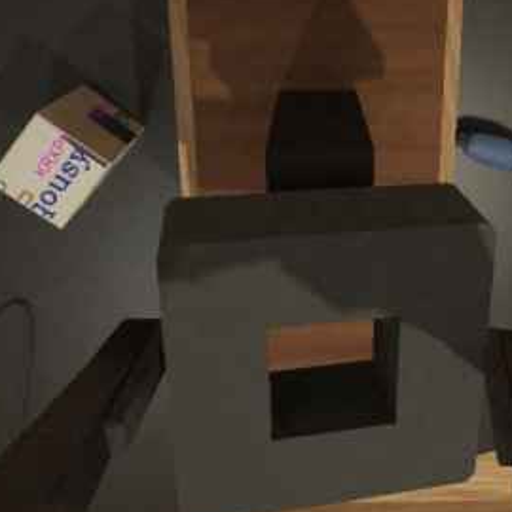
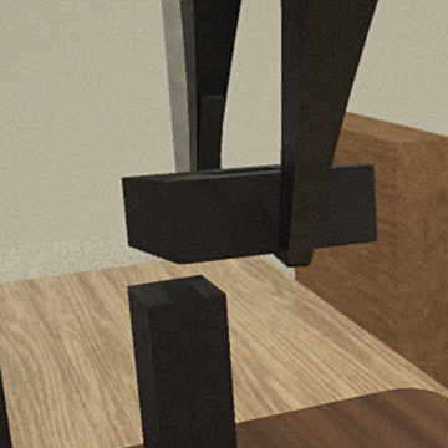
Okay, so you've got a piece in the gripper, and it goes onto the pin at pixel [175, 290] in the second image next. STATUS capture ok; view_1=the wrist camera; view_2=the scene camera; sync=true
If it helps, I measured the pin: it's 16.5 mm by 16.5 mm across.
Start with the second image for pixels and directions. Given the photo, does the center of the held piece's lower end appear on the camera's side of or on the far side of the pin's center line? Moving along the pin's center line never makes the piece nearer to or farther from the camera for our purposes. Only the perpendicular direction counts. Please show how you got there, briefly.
The second image: leading end at [246, 243], pin at [175, 290]
The first image: leading end at [318, 318], pin at [320, 200]
Let g be the gap along the axis, d the offset away from the second image's camera, and s the offset to the right in the second image
s ≈ 15.6 mm
In the second image it looks 8.4 mm out along the axis: 0.96 g + 0.29 d - 0.01 s = 8.4
In the first image it looks -0.9 mm across the axis (right is positive): 0.95 d - 0.33 s = -0.9
Solving: g = 7.6 mm, d = 4.5 mm
Answer: Far side
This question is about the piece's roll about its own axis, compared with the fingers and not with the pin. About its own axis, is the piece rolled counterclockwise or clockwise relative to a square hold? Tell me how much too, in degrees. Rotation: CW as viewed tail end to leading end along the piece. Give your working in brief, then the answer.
Across its leading end, its midline runs from [149, 254] to [337, 233]
Square in the fingers, that would run from [150, 254] to [336, 233]
So it's rolled about 0°
Answer: 0°
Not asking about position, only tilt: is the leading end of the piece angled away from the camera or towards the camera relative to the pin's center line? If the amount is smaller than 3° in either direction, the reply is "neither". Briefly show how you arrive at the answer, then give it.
If it were straight, the piece would be seen about 76° from end-on
It's seen about 84° from end-on
Its tail end leans 84 - 76 = 8° away from the camera, so its leading end points towards the camera
Answer: Towards
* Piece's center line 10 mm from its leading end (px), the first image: [329, 356]
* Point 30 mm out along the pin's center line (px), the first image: [323, 291]
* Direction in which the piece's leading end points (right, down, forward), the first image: [-0.23, -0.33, 0.91]
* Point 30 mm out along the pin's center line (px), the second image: [162, 145]
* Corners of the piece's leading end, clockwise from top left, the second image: [126, 246], [299, 227], [381, 241], [178, 265]
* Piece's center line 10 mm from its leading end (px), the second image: [243, 196]
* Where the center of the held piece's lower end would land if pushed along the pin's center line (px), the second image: [249, 278]
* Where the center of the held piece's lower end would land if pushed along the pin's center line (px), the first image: [318, 294]
